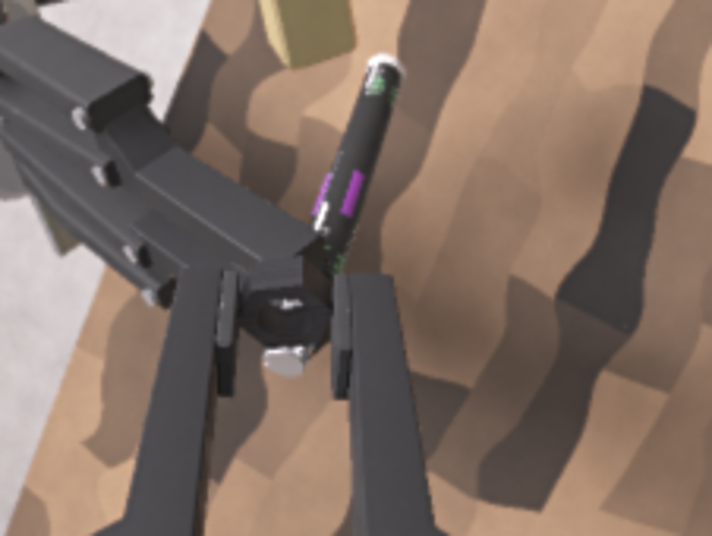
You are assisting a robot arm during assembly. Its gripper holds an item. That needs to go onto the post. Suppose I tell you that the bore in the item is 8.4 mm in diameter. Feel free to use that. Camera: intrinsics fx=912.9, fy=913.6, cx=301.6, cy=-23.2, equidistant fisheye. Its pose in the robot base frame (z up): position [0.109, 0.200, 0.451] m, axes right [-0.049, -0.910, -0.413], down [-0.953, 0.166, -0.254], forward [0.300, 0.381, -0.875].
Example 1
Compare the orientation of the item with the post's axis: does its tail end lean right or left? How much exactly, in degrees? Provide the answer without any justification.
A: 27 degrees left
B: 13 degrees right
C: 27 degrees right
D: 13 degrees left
B
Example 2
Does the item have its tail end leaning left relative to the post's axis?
no
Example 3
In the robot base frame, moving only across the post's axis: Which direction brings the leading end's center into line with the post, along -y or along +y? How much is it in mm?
+y, 10.7 mm
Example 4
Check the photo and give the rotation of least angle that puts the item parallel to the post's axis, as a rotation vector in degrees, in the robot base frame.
[-11, 0, -10]
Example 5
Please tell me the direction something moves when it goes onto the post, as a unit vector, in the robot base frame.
[0.68, 0.01, -0.73]
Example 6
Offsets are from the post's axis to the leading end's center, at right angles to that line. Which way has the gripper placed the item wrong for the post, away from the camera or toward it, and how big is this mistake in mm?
Toward the camera, 26.5 mm.
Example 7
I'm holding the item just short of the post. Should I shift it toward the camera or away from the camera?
I should shift it away from the camera.
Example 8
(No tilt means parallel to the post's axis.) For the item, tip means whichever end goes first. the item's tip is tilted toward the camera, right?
no
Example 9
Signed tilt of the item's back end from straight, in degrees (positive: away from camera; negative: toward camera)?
-8°
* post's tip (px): (284, 364)
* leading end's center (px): (286, 287)
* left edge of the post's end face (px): (263, 356)
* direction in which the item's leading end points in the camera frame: [0.01, -0.40, 0.92]
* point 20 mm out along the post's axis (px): (250, 454)
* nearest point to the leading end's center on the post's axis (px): (276, 386)
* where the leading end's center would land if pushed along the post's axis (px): (294, 264)
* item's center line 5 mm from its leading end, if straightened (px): (276, 311)
